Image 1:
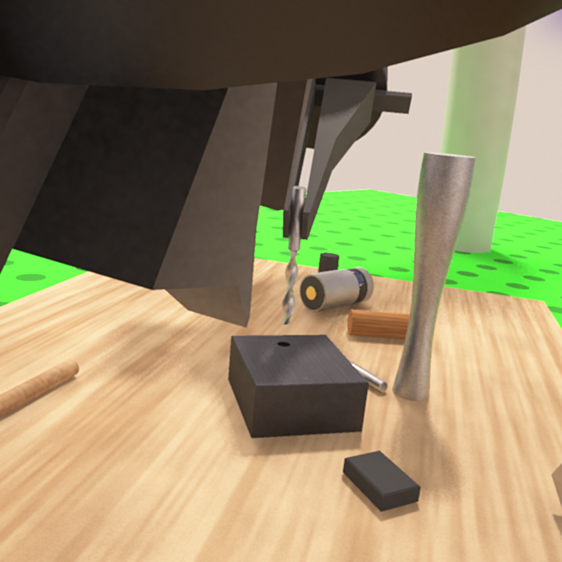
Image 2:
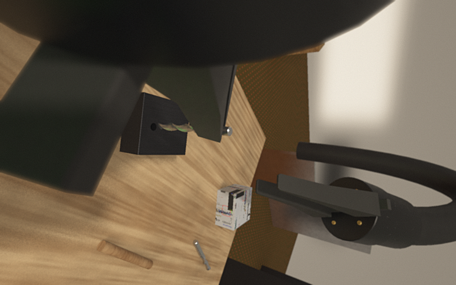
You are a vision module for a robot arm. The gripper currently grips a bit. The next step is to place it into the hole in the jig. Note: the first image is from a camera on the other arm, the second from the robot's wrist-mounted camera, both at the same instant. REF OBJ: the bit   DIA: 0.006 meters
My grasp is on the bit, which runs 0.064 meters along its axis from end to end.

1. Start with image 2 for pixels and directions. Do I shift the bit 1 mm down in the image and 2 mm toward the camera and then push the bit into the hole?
No. That move goes the wrong way. Move the bit 1 mm down in the image and 2 mm away from the camera. Then slide it straight in.
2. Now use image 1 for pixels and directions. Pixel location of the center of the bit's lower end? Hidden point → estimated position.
[286, 323]
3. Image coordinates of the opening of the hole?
[283, 344]
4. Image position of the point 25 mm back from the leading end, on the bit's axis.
[291, 272]
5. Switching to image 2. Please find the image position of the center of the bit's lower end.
[159, 125]
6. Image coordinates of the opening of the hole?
[153, 126]
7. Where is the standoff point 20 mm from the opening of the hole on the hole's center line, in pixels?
[171, 128]
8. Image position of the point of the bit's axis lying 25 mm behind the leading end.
[184, 127]
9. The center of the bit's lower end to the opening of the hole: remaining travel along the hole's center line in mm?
10 mm
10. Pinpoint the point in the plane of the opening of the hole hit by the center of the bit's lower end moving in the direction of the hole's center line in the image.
[151, 125]
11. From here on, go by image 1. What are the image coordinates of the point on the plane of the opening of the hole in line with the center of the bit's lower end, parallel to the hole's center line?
[284, 342]
